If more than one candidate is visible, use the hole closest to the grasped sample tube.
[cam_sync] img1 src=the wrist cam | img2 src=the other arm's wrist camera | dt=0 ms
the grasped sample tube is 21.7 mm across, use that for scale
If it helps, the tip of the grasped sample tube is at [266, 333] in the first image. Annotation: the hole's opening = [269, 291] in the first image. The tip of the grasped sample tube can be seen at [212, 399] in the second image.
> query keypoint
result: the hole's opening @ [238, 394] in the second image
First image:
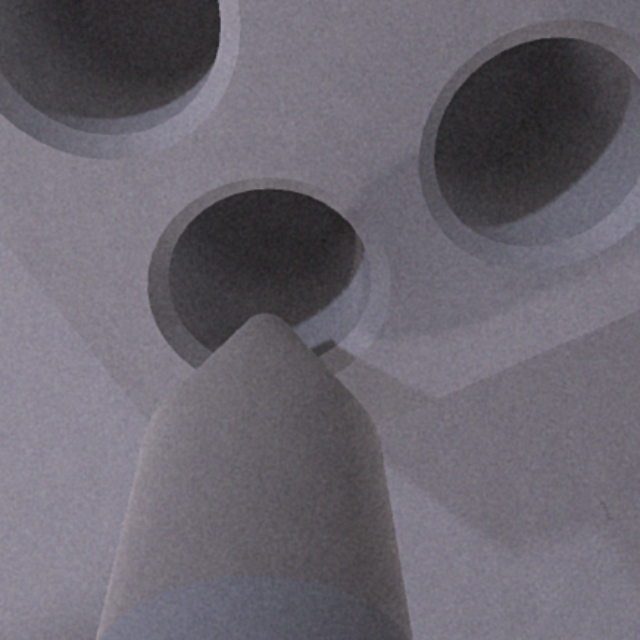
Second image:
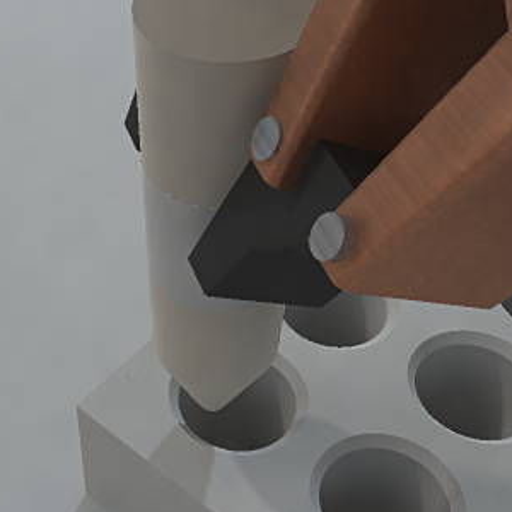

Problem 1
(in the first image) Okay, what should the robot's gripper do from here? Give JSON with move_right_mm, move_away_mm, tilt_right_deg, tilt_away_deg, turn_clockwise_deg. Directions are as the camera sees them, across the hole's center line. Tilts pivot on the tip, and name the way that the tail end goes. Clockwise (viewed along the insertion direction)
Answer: {"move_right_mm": 0.3, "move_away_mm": -5.2, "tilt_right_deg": 0, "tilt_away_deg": -4, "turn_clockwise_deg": 0}
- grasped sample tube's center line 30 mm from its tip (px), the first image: [258, 559]
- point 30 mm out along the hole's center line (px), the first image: [264, 487]
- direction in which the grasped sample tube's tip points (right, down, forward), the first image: [-0.03, -0.47, 0.88]
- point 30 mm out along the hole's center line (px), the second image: [258, 290]
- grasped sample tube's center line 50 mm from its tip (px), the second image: [221, 204]
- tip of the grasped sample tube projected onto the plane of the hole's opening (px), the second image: [212, 400]
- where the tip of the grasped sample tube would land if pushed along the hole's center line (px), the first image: [266, 331]
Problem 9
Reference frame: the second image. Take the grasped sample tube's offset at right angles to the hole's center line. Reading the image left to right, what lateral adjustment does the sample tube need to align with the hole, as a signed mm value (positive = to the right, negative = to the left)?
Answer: +5 mm
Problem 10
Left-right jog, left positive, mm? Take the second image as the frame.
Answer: -5 mm
